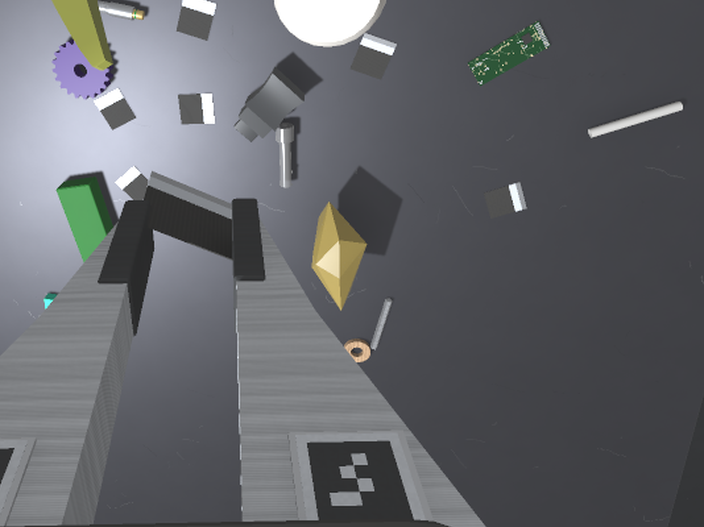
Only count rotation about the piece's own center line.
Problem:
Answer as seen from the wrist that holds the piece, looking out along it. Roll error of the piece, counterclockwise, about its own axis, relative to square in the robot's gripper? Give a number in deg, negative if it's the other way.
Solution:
-26.1
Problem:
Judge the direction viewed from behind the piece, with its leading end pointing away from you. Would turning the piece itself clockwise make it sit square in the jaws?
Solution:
No
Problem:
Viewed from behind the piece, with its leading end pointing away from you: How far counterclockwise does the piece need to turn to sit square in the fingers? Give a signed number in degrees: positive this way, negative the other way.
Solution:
+26.1
